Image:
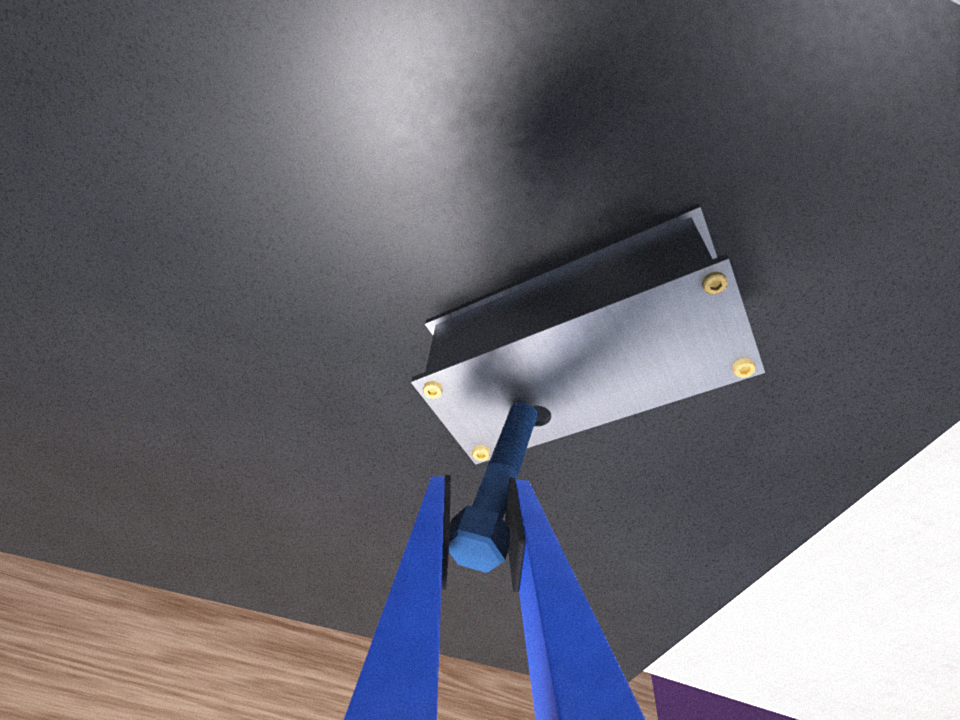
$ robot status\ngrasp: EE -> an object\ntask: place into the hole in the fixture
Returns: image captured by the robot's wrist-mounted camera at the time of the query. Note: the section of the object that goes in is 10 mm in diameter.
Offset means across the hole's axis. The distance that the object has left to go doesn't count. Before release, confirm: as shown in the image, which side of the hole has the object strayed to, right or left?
Left
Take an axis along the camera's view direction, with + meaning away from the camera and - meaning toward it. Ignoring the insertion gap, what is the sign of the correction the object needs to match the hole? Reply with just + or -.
+
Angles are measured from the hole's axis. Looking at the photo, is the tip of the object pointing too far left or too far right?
It's pointing too far right.
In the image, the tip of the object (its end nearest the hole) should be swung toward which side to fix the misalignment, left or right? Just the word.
left
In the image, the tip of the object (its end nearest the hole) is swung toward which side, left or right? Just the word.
right
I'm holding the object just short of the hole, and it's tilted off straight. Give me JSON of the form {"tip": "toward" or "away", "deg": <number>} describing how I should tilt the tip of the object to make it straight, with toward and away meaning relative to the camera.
{"tip": "toward", "deg": 2}
